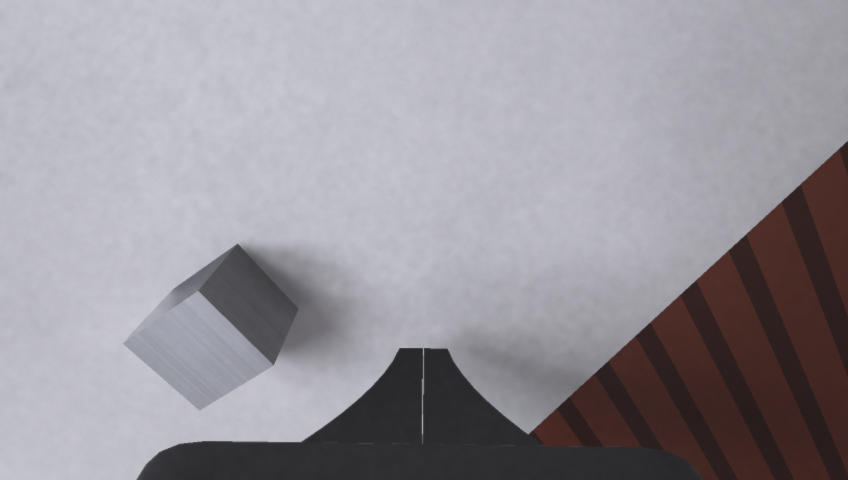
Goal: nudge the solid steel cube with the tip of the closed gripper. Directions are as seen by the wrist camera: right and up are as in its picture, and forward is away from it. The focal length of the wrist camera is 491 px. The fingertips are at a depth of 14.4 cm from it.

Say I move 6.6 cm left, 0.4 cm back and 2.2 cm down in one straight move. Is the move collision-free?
Yes

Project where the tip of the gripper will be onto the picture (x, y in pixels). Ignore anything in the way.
(192, 436)
